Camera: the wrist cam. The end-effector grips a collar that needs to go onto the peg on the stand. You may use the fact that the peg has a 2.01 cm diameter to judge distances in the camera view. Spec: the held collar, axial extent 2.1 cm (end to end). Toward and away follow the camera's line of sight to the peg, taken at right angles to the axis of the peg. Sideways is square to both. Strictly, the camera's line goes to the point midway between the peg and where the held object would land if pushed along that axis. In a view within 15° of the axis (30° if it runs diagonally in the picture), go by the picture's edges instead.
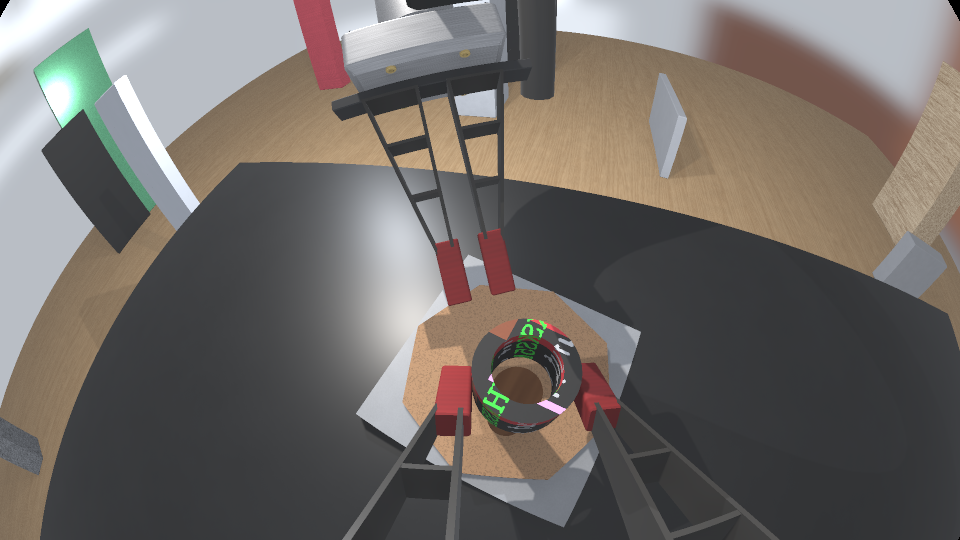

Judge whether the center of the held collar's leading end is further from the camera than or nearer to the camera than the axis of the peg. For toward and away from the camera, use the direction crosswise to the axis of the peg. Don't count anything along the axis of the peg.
Further

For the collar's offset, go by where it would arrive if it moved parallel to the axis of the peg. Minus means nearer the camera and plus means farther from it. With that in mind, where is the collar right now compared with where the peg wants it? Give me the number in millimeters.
+0.6 mm
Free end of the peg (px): x=517, y=390
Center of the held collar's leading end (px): x=520, y=386
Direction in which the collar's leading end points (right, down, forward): [-0.01, 0.56, 0.83]
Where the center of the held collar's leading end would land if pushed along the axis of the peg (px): x=519, y=389
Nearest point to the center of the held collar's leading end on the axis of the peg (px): x=518, y=387
